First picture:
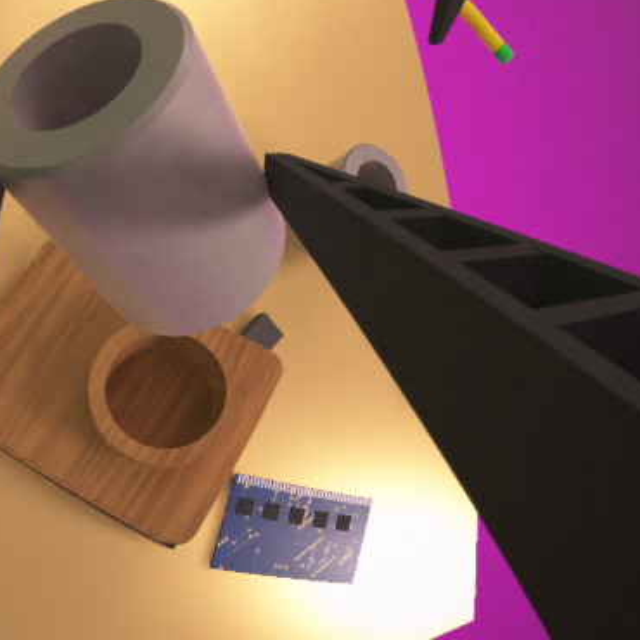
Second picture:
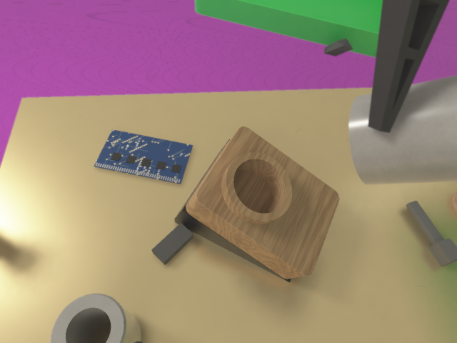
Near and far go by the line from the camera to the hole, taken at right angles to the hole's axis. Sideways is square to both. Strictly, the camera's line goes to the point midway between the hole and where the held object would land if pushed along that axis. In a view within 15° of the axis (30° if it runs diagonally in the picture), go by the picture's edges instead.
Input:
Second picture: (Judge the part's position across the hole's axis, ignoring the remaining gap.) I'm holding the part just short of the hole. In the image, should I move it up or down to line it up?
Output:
up

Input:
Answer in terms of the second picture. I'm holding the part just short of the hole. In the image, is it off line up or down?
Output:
down

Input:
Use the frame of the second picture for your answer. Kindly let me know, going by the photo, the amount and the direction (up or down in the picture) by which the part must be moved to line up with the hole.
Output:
Up, 12.5 mm

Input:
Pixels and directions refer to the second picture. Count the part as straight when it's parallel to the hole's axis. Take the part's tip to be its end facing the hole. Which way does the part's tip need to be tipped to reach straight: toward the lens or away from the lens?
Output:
Away from the lens, by 18°.

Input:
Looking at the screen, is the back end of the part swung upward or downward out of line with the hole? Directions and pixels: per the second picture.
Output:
downward

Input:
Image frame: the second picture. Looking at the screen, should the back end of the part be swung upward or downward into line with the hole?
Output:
upward

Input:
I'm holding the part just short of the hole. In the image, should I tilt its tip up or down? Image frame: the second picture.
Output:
Down
